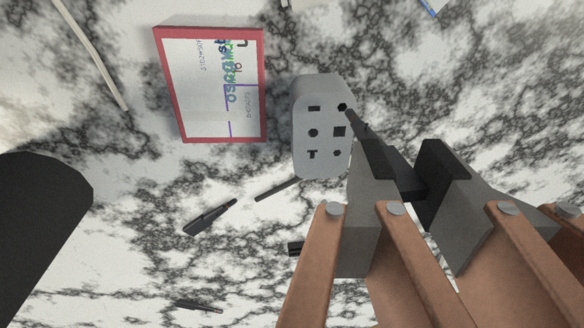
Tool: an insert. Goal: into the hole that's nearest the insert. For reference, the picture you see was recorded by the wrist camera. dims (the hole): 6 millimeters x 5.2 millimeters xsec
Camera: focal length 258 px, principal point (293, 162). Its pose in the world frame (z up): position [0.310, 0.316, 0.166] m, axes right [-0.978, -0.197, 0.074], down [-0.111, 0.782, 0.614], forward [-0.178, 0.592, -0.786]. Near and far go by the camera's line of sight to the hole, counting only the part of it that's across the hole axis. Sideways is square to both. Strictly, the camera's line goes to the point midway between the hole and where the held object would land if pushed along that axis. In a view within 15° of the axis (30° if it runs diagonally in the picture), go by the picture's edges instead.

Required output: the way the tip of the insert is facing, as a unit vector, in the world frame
[0.09, 0.02, -1.00]
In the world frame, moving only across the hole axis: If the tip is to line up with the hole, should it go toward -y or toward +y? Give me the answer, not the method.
+y
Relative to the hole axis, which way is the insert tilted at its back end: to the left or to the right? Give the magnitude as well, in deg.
4.6° right
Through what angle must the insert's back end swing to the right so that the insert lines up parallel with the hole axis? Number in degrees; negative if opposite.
-4.6
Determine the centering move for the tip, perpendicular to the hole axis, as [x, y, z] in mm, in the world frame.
[-0.3, 3.2, 0.0]
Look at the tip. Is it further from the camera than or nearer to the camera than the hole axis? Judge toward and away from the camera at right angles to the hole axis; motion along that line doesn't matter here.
Nearer
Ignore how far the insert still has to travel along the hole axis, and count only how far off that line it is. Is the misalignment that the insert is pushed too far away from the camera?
No
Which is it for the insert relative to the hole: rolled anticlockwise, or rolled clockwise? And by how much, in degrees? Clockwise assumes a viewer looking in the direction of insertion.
Can't tell exactly from this view: probably between 6.0° clockwise and 24.0° anticlockwise. A closer look or another angle would help.
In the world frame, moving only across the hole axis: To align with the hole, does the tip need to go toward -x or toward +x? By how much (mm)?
0.3 mm -x
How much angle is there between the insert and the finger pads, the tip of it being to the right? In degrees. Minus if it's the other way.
-9.4
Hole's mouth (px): (342, 107)
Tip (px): (348, 111)
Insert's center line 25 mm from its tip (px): (365, 135)
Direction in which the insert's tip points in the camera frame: [-0.16, -0.60, 0.78]
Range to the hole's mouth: 15.6 cm
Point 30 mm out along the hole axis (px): (355, 134)
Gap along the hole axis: 11.1 mm
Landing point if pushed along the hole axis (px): (343, 102)
